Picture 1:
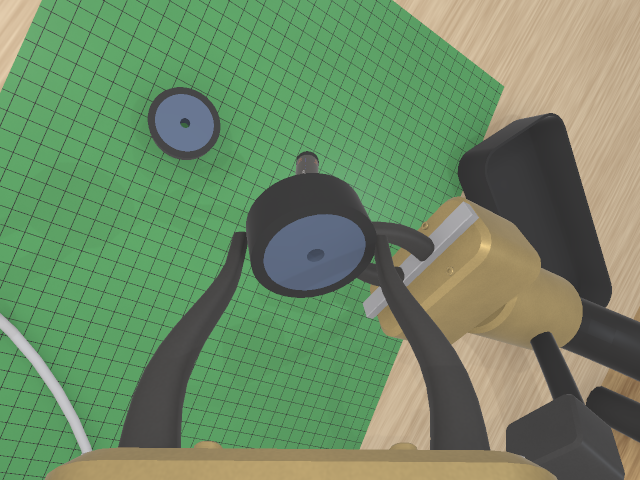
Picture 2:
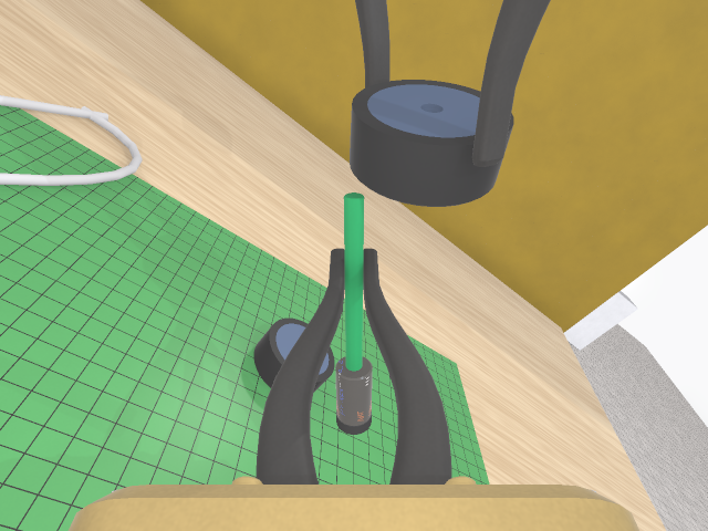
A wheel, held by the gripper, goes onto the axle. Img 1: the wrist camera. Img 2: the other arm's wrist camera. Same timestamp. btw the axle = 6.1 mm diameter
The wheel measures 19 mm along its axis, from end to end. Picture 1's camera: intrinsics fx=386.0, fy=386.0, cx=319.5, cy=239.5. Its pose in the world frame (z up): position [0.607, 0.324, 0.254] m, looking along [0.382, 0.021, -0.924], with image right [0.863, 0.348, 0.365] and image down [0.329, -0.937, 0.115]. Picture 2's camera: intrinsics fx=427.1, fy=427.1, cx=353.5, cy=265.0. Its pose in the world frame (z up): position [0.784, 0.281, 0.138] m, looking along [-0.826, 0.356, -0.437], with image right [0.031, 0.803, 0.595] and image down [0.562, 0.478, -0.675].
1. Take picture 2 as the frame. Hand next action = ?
Tilt the wheel's back end 4° to the left and 13° away from the viewer, pivoting on its leading end. Shift the wheel 20 mm to the left and 13 mm toward the viewer. Then slide it straight on.
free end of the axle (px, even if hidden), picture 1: (303, 260)
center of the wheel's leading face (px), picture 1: (305, 222)
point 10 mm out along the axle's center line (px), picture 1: (302, 276)
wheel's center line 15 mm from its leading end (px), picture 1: (313, 248)
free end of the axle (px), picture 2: (354, 195)
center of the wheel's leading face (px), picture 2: (421, 166)
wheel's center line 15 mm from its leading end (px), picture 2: (429, 120)
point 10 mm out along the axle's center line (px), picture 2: (354, 161)
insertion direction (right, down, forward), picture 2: [0.00, 0.88, 0.48]
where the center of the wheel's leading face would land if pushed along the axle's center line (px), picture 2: (420, 183)
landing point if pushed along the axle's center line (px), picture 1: (305, 214)
